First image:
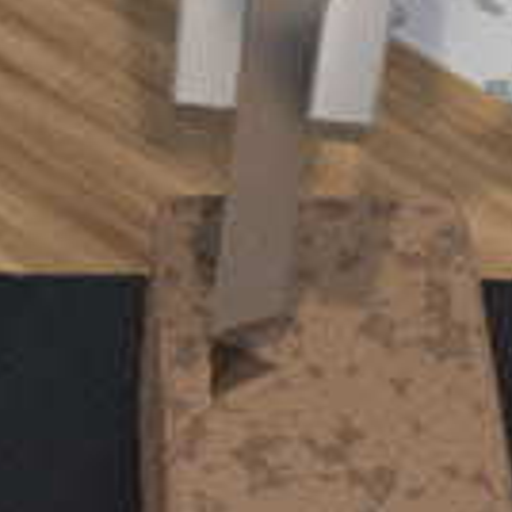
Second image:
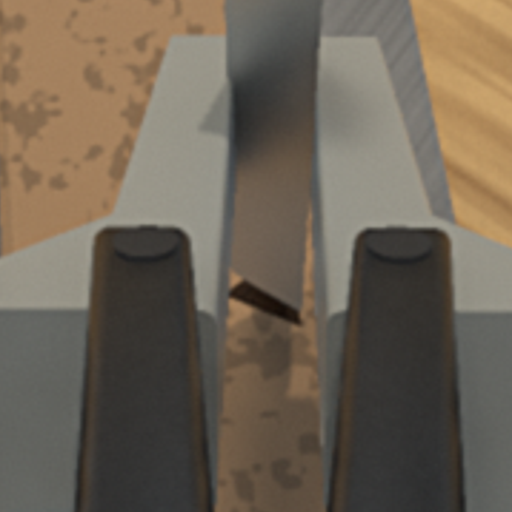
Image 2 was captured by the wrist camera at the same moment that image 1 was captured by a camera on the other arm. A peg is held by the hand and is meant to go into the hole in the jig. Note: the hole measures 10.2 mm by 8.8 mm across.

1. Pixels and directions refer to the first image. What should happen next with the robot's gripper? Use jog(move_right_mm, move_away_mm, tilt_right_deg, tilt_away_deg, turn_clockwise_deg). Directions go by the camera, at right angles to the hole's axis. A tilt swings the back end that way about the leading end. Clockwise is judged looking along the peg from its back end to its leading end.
jog(0.7, -1.0, -1, 3, -8)
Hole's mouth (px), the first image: [234, 366]
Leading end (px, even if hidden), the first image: [235, 311]
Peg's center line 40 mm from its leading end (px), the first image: [270, 48]
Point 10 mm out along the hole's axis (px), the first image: [241, 305]
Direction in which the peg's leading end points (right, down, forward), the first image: [-0.03, 0.58, 0.81]
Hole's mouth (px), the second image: [271, 288]
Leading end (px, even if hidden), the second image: [278, 274]
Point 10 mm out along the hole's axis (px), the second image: [273, 259]
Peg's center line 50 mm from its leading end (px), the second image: [285, 60]
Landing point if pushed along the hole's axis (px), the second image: [277, 296]
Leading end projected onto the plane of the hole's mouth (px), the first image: [229, 359]
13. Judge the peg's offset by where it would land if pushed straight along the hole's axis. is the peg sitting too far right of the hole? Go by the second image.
yes
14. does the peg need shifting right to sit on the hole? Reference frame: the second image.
no
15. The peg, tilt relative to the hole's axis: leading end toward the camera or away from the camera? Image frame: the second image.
Toward
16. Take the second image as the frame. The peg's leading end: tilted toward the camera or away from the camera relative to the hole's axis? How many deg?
Toward, 2.9 deg
